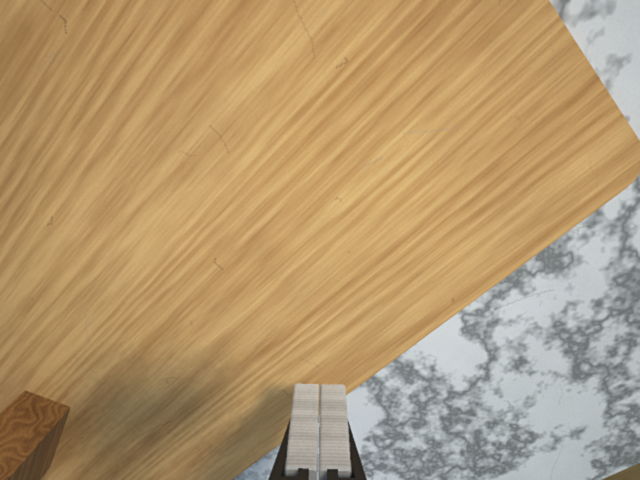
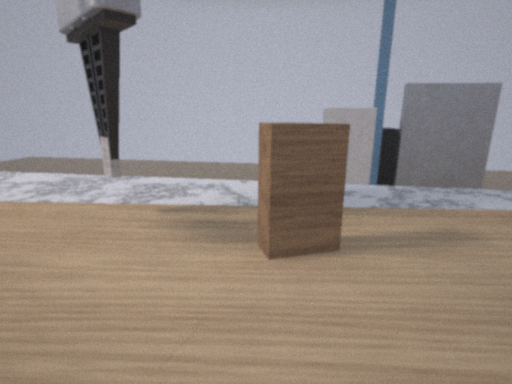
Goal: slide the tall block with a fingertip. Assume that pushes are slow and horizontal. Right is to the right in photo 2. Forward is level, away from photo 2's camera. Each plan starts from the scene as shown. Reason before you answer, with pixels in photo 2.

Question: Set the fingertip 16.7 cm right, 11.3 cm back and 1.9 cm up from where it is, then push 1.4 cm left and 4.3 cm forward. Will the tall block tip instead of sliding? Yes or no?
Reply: Center of mass: (300, 188)
Path: (345, 184) to (304, 169)
The push is 5.5 cm up, and the edge of the base is 1.2 cm past the center of mass.
Tipping takes table friction over about 0.2, and most tables have more.
Answer: Yes

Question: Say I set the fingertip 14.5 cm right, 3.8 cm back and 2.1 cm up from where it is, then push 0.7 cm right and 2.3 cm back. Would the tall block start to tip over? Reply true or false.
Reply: Center of mass: (300, 188)
Path: (285, 159) to (299, 164)
The push is 5.6 cm up, and the edge of the base is 1.2 cm past the center of mass.
Tipping takes table friction over about 0.2, and most tables have more.
Answer: true
